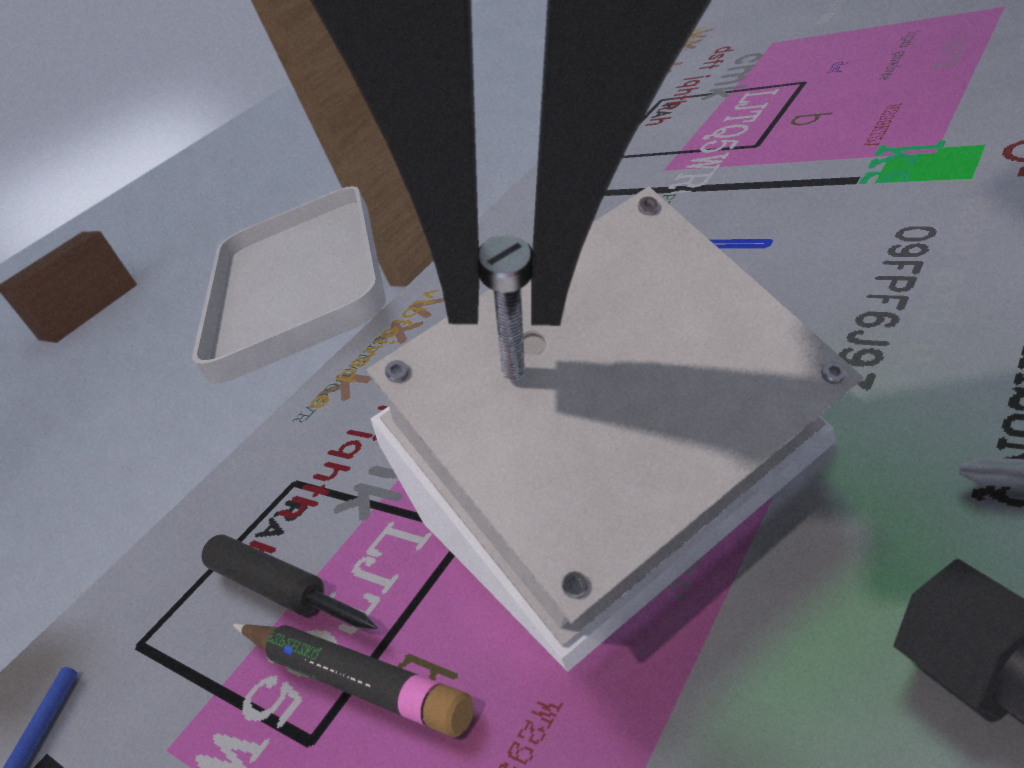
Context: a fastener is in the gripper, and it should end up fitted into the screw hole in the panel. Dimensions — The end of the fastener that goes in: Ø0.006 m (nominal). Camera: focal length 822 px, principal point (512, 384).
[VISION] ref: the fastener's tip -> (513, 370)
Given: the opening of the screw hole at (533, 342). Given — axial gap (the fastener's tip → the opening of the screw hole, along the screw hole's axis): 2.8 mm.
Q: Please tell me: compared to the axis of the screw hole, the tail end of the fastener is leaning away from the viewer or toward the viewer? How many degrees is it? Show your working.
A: Leading end at (513, 370)
30 mm back along its center line: (507, 295)
If it were straight, that would be at (515, 302)
The difference has a component of 7.4 px away from the viewer
At about 3.93 px/mm, that's 7.4 / 3.93 = 1.9 mm
Its tail end leans asin(1.9 / 30) = 4° that way, so its leading end points toward the viewer
Final answer: Away, 4°

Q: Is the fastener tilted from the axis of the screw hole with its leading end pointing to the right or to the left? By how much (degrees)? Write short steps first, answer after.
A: Leading end at (513, 370)
30 mm back along its center line: (507, 295)
If it were straight, that would be at (515, 302)
The difference has a component of 8.3 px to the left
At about 4.7 px/mm, that's 8.3 / 4.7 = 1.8 mm
Its tail end leans asin(1.8 / 30) = 3° that way, so its leading end points to the right
Final answer: Right, 3°

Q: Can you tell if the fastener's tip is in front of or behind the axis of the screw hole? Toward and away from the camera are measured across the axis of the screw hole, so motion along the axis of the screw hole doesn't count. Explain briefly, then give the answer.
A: Leading end at (513, 370), screw hole at (533, 342)
Gap along the axis ≈ 2.8 mm
Pushed straight in, it lands at (513, 376)
Its miss has a component of 34.6 px toward the viewer
Scale that way ≈ 3.48 px/mm
Offset = 34.6 / 3.48 = 9.9 mm
Final answer: In front
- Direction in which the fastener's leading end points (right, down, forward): [0.04, 0.53, 0.85]
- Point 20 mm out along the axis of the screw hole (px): (536, 298)
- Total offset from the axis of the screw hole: 11.0 mm
